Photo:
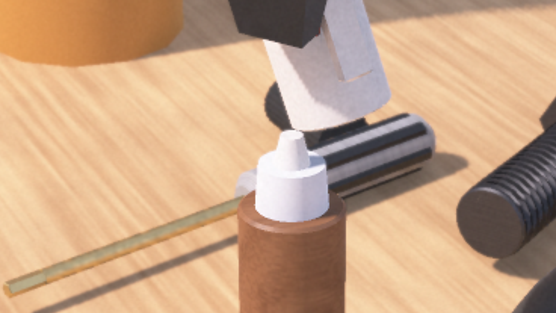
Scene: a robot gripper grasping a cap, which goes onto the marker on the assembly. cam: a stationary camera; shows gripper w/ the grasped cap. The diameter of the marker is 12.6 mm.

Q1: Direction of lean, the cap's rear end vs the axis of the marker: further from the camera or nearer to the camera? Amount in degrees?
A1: Further, 10 degrees
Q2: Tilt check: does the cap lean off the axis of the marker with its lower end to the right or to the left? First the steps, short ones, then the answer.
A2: Lower end at (342, 111)
10 mm back along its center line: (323, 54)
If it were straight, that would be at (342, 54)
The difference has a component of 19.0 px to the left
At about 6.22 px/mm, that's 19.0 / 6.22 = 3.1 mm
Its rear end leans asin(3.1 / 10) = 18° that way, so its lower end points to the right
Answer: Right
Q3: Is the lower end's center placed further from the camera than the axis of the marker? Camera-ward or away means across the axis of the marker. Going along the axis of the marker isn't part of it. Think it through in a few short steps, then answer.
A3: Lower end at (342, 111), marker at (291, 134)
Gap along the axis ≈ 5.6 mm
Pushed straight on, it lands at (341, 142)
Its miss has a component of 7.6 px nearer to the camera
Scale that way ≈ 2.57 px/mm
Offset = 7.6 / 2.57 = 3.0 mm
Answer: No
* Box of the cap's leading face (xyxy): [292, 91, 392, 132]
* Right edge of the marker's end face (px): (303, 134)
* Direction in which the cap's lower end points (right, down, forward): [0.30, 0.91, 0.30]
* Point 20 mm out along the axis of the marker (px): (291, 21)
